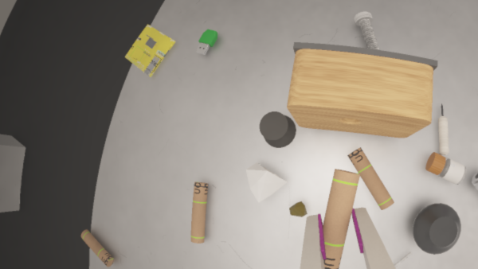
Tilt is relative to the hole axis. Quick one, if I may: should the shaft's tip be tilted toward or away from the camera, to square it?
Away

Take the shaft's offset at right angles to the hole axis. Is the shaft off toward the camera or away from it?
toward

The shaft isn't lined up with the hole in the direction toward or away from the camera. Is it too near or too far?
Too near

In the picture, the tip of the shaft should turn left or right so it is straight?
left

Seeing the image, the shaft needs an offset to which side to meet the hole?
The left

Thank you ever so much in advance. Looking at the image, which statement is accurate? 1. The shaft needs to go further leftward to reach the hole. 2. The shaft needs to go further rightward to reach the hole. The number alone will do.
1
